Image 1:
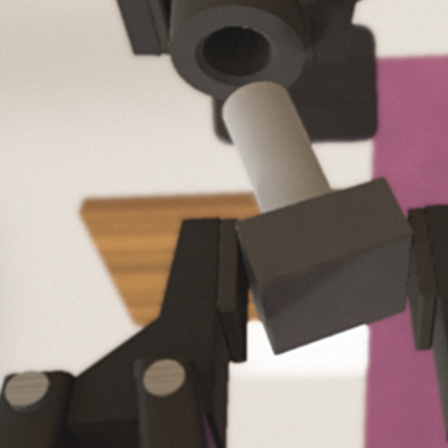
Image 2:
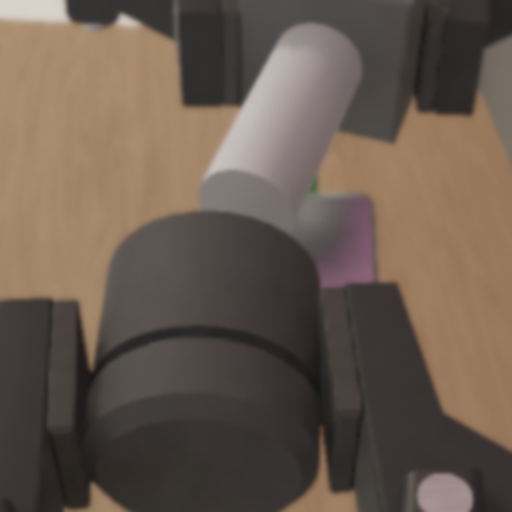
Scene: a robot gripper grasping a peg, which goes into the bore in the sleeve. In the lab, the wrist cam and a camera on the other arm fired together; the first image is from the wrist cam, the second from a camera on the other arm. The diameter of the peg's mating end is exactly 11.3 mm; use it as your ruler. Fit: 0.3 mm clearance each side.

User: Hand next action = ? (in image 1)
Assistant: Swing the peg's rear end 17 deg left and 3 deg away from the camera, pivoting on its tip. Move the peg 3.0 mm left and 0.6 mm towards the camera. Then push it straight in.
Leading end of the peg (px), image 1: (256, 107)
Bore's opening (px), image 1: (237, 57)
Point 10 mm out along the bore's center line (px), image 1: (238, 101)
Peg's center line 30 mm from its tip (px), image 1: (318, 248)
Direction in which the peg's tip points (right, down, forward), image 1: [-0.39, -0.78, 0.49]
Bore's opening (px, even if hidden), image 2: (214, 285)
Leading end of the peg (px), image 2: (245, 209)
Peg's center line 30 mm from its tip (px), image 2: (322, 54)
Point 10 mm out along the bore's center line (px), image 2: (219, 218)
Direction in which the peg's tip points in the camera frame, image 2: [-0.29, 0.72, -0.63]
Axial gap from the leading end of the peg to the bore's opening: 10.8 mm
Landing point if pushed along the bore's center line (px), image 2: (241, 281)
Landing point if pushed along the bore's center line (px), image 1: (255, 60)
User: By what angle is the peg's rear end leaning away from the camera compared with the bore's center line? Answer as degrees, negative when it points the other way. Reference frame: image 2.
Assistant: 0
